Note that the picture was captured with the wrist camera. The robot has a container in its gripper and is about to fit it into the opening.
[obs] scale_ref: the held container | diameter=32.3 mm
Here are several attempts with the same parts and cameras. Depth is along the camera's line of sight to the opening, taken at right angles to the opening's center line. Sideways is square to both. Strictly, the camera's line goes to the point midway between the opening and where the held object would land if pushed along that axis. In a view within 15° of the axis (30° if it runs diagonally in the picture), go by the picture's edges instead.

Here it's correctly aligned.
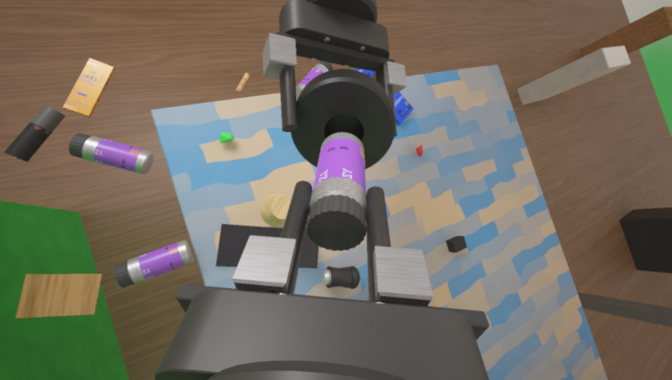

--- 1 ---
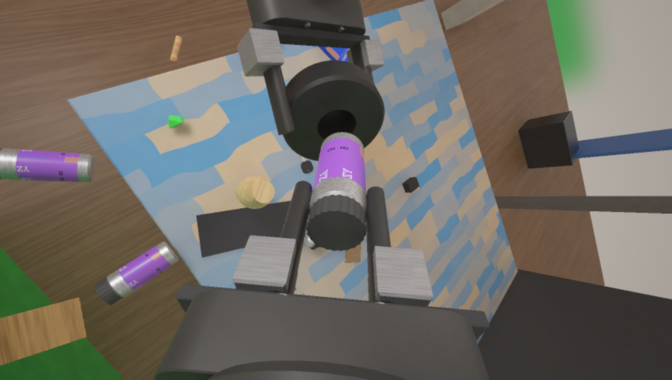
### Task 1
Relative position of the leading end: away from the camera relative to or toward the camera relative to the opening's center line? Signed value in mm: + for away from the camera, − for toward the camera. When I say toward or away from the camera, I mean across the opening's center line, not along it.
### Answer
-4.9

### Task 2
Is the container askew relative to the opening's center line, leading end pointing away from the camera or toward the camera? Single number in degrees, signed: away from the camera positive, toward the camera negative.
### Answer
16.9

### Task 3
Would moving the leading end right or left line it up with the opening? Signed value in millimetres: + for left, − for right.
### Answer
-1.6

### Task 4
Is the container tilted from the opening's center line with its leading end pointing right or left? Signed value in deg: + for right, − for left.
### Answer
11.1
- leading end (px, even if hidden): (342, 150)

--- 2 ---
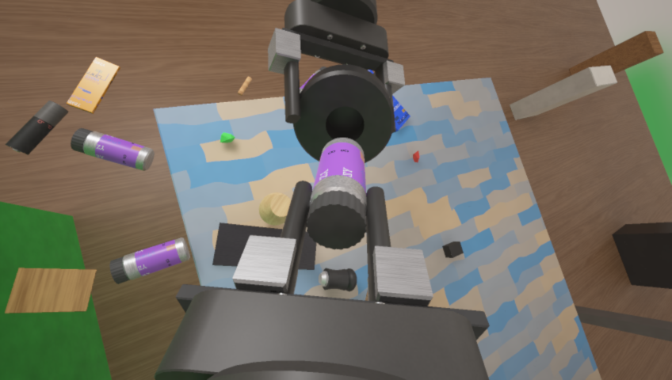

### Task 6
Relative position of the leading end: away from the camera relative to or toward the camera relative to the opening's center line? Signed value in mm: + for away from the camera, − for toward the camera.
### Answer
8.5

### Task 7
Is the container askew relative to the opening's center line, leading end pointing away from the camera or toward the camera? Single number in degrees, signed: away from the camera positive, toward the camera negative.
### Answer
2.6

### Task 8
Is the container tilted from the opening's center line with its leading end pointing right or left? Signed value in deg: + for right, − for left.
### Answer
0.6
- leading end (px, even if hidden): (342, 156)

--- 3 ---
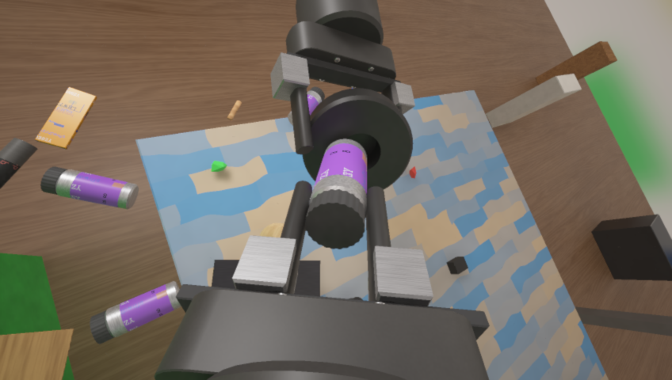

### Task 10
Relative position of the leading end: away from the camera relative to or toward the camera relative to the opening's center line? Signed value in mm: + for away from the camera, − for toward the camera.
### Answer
-2.6

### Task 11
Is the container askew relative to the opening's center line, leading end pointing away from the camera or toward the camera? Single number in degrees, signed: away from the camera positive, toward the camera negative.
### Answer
2.4

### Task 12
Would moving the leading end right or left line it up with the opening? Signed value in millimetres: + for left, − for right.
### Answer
-11.5

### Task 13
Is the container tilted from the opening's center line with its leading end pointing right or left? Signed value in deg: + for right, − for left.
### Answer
6.9
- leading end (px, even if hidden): (345, 158)

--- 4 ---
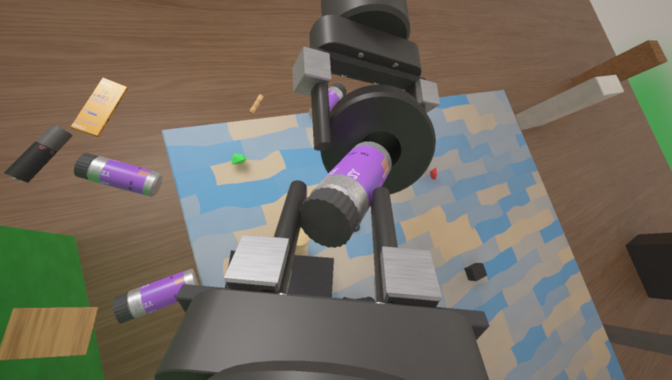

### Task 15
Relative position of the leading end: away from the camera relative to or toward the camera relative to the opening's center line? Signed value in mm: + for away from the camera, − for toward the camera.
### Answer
2.0

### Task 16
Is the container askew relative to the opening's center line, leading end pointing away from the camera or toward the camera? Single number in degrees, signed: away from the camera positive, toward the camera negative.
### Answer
6.5

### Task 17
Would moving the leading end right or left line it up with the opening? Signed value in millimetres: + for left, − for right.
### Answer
-7.2

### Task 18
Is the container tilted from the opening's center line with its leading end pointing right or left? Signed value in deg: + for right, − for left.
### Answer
19.6
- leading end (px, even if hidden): (370, 161)

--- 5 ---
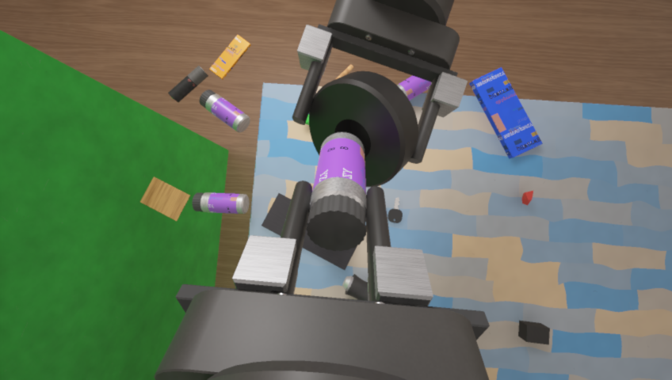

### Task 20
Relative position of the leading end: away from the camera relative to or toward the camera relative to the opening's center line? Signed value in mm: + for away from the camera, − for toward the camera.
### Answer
3.1

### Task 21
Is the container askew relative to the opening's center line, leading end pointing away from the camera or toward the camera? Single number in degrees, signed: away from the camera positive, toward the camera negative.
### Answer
24.6

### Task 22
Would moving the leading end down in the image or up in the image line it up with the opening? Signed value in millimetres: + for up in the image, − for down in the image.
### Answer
2.2

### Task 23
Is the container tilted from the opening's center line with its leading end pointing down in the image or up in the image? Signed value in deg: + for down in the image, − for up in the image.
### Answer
-22.8
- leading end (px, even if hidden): (342, 150)

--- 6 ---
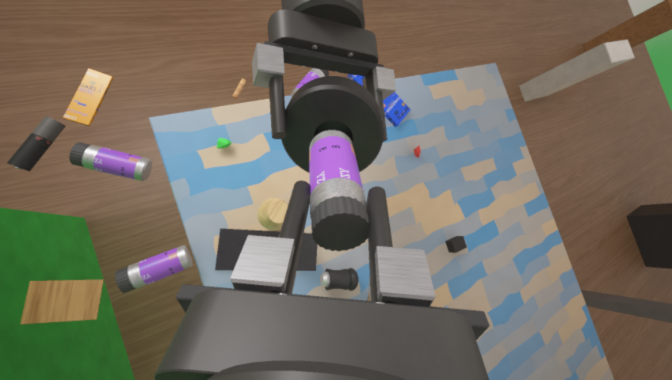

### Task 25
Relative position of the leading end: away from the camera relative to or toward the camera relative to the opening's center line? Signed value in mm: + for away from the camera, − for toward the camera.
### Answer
-7.5

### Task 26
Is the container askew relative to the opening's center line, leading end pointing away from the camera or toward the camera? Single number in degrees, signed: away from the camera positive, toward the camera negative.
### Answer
-1.3

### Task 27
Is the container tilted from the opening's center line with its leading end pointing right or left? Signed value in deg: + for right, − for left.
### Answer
-8.3
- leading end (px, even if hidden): (331, 148)

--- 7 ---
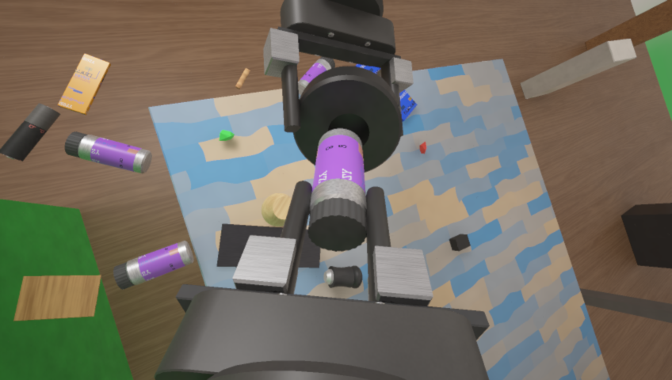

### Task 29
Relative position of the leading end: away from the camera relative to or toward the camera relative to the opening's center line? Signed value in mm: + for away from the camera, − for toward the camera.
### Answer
0.2

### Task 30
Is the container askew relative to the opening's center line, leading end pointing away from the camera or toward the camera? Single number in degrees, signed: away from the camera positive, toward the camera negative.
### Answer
-2.7

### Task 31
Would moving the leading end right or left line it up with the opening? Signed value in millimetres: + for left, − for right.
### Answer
-5.7

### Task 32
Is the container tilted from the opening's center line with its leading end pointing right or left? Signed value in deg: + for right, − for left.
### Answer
-1.9
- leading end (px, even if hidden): (340, 146)
